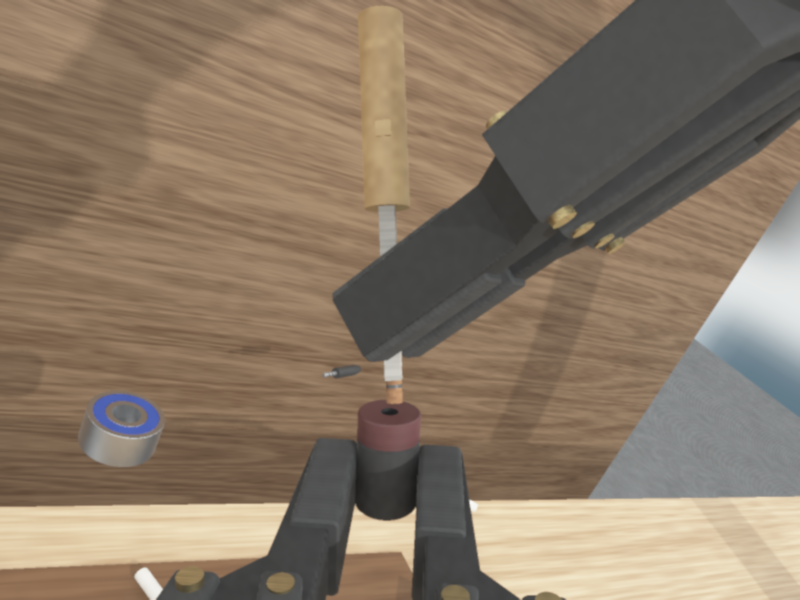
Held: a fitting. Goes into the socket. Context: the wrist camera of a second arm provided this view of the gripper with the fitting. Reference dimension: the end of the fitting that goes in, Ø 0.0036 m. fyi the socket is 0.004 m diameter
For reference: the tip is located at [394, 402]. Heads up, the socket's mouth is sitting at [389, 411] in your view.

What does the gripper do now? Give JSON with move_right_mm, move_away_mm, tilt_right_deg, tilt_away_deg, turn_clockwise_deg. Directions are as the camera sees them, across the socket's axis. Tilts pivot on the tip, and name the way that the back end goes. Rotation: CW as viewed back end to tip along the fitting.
{"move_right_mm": -1.0, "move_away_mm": 1.1, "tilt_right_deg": 5, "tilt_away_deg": -18, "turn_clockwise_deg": 0}
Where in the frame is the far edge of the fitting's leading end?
[394, 402]
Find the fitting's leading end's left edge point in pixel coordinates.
[386, 403]
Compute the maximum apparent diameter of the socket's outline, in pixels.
18 px
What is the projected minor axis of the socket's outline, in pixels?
7 px
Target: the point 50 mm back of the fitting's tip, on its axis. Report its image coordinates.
[386, 181]
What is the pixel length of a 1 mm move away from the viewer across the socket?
1.9
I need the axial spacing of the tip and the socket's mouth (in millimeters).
2.7 mm
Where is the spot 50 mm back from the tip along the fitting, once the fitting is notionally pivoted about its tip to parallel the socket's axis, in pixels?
[404, 177]
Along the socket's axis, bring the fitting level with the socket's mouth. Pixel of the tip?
[394, 414]
